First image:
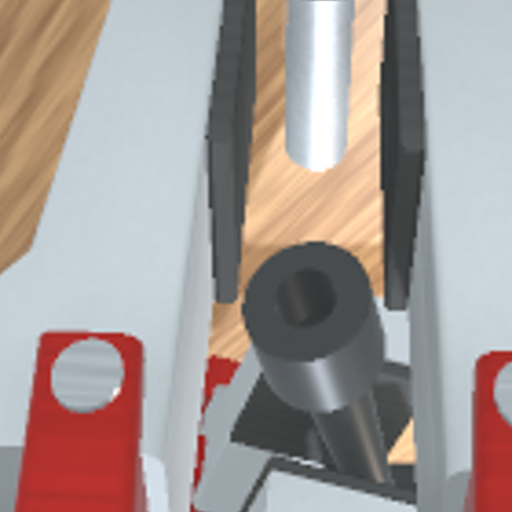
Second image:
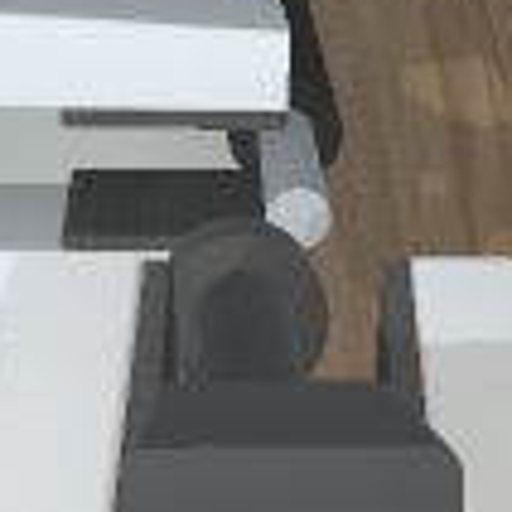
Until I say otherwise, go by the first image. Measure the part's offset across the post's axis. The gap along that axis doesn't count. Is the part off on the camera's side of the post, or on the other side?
the camera's side
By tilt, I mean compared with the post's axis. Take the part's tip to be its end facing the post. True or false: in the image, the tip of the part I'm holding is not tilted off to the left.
False
